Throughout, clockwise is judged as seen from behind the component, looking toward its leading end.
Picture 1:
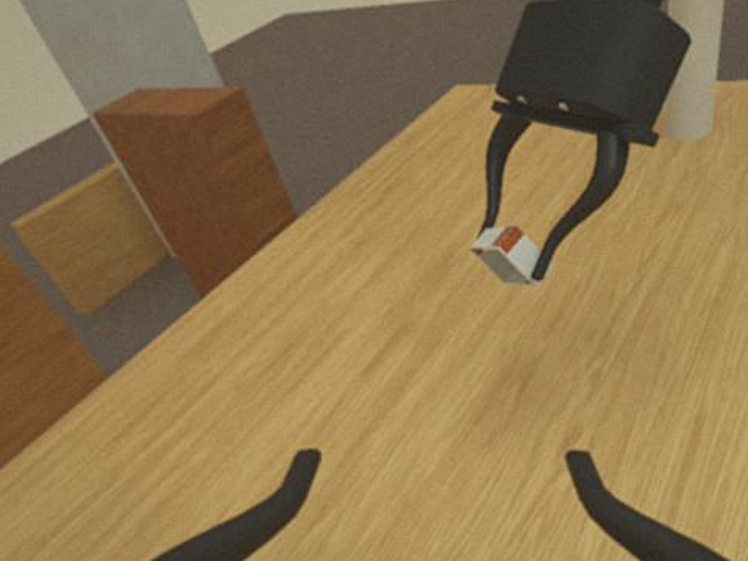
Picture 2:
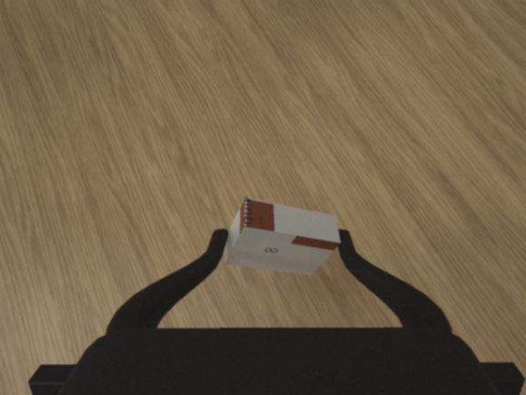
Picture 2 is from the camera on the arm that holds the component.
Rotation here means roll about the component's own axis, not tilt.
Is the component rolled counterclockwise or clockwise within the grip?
Clockwise
